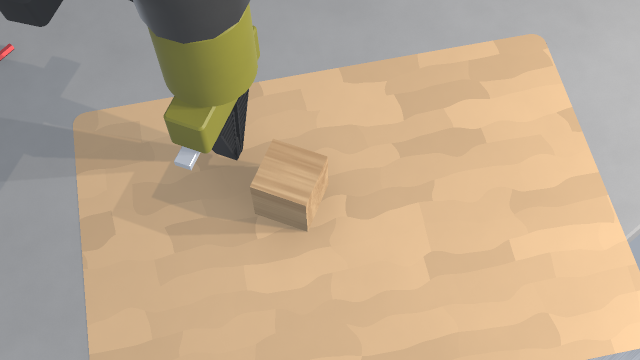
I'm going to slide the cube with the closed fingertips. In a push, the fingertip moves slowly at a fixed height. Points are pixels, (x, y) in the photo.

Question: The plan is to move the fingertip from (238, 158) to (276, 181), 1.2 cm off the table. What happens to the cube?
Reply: It slides along with almost no turn.
